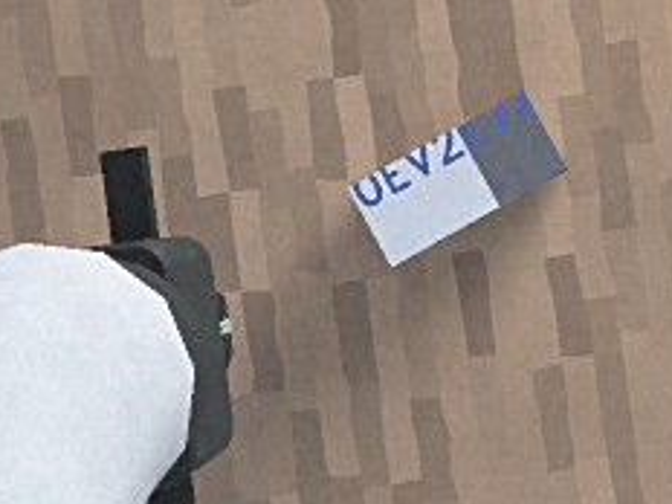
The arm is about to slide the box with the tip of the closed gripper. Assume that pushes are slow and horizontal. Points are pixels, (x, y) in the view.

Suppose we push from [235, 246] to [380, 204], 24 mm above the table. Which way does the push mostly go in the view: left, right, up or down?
right

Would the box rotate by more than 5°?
No.
